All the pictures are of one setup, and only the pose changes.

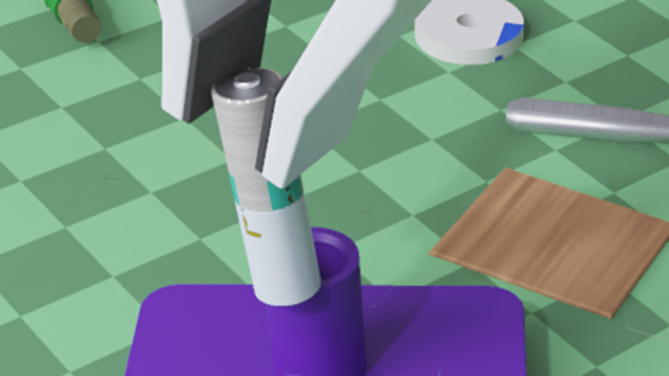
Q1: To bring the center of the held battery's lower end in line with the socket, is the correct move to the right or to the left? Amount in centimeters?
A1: Right, 0.55 cm
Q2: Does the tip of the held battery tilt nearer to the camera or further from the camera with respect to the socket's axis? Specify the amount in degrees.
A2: Nearer, 5°
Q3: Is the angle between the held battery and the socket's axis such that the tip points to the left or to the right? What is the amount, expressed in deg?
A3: Right, 4°
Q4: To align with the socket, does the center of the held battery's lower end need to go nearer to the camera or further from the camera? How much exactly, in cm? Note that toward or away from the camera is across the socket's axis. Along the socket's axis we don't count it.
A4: Further, 1.09 cm
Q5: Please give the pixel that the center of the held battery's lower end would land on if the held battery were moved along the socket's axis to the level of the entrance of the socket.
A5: [288, 290]

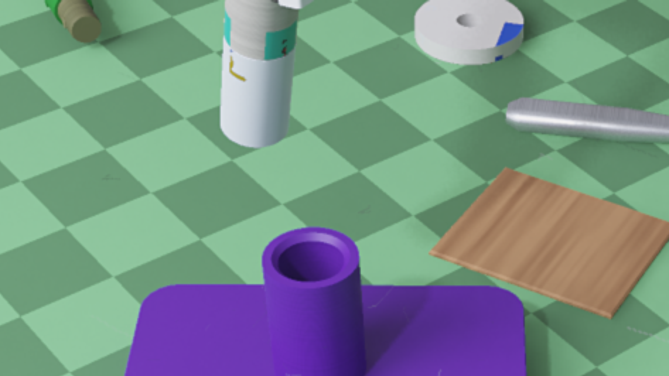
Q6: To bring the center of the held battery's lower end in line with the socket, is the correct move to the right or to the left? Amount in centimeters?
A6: Right, 0.92 cm
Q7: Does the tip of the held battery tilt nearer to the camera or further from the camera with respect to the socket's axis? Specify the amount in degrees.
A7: Further, 9°
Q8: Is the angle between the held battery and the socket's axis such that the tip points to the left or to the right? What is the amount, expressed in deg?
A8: Left, 7°
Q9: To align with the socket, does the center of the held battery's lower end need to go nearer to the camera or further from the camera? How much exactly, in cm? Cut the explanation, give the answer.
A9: Nearer, 0.77 cm
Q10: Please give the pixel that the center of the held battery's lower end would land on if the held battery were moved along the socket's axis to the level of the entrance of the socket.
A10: [267, 238]

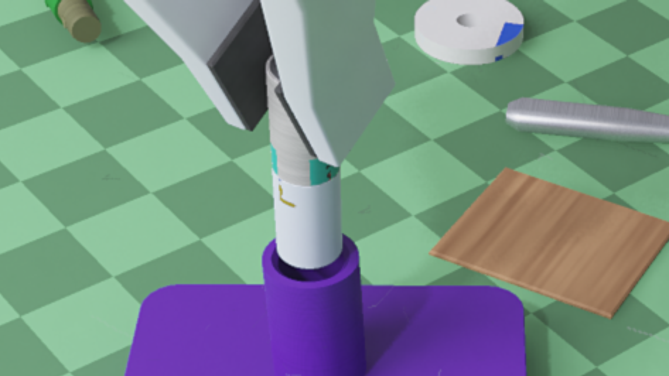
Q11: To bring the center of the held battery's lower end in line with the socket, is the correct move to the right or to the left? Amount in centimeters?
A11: 0.00 cm
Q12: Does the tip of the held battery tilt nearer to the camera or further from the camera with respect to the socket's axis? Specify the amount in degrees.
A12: Further, 5°
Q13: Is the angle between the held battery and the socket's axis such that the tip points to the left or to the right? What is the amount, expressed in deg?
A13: Left, 2°
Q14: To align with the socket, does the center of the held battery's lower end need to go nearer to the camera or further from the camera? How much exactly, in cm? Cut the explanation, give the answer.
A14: 0.00 cm
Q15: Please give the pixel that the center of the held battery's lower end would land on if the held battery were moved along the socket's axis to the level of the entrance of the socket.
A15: [310, 256]

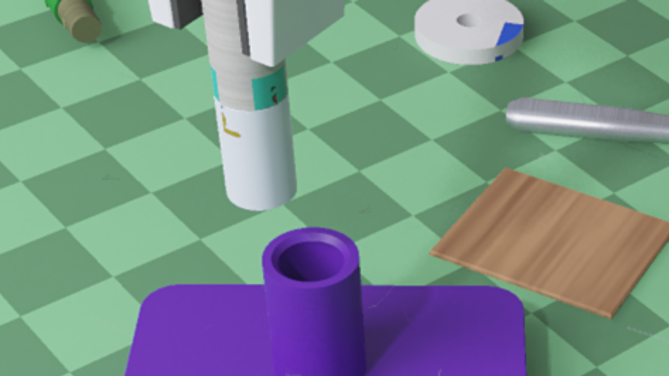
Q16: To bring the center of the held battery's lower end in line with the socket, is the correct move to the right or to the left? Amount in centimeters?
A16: Right, 0.88 cm
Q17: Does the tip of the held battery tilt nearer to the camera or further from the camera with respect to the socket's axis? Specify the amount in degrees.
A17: 0°
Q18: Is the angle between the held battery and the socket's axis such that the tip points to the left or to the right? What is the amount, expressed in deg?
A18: 0°
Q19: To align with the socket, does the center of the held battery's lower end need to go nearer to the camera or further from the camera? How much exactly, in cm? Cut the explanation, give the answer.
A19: Further, 1.13 cm
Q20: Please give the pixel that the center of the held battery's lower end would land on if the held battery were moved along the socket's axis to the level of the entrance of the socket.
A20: [273, 292]

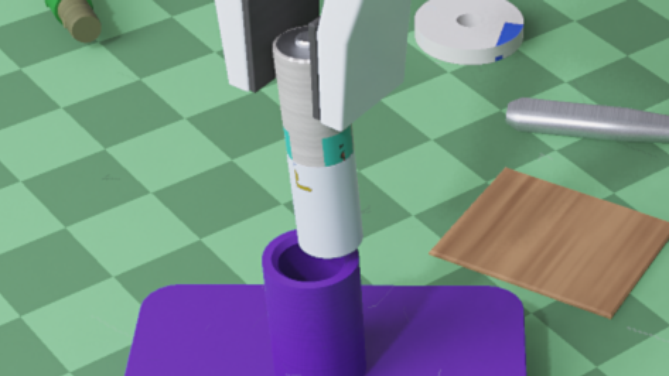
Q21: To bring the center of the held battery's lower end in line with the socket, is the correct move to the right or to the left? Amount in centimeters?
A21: Left, 0.49 cm
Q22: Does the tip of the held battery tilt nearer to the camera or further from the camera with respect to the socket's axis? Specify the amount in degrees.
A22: Nearer, 2°
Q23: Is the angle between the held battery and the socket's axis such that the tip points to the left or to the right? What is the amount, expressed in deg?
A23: Right, 2°
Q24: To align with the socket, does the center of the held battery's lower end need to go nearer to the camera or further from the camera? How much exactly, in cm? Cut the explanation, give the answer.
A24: Nearer, 0.12 cm
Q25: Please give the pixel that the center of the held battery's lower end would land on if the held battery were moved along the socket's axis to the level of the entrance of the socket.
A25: [332, 252]

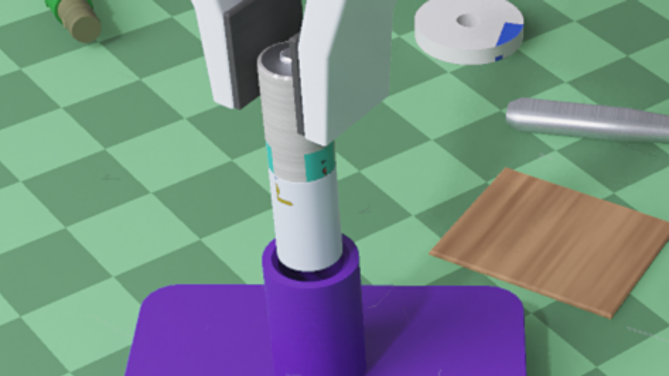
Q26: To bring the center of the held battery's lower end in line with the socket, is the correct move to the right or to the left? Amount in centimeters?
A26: 0.00 cm
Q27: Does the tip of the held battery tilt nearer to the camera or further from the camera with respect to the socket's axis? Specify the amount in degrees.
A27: 0°
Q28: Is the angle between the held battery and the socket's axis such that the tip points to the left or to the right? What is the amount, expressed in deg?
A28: 0°
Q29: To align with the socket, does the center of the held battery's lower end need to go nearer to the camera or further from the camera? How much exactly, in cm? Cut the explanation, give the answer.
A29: 0.00 cm
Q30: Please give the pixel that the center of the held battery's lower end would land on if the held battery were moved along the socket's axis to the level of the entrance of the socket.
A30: [310, 256]

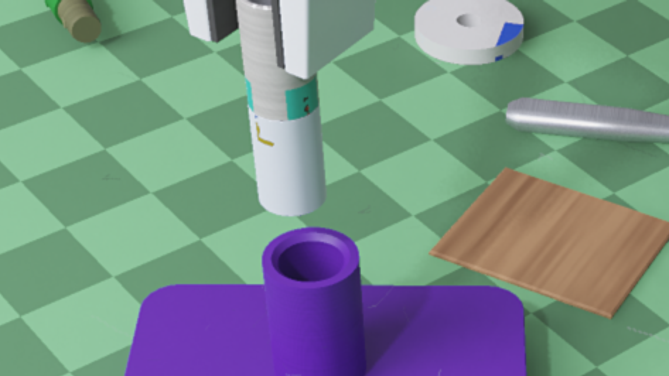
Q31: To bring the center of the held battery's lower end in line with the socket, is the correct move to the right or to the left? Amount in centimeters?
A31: Right, 0.26 cm
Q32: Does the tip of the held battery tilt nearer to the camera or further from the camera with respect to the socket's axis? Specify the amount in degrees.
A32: 0°
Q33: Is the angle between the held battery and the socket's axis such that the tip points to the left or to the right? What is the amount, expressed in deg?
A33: 0°
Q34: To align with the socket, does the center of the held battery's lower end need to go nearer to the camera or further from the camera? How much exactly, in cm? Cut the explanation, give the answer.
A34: Further, 0.32 cm
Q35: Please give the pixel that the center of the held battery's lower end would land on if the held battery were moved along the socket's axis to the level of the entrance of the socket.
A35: [299, 267]

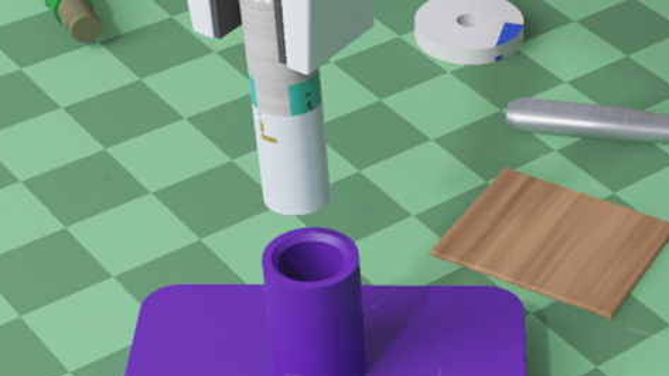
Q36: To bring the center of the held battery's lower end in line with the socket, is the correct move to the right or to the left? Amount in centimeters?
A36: Right, 0.16 cm
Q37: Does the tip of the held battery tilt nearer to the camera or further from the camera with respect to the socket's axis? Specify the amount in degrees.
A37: Nearer, 4°
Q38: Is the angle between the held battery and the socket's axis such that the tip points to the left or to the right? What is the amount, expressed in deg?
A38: Right, 1°
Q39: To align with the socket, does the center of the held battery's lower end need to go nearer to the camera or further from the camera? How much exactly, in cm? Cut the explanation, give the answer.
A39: Further, 0.06 cm
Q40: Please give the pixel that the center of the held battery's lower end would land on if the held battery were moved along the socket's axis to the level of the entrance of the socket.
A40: [303, 259]
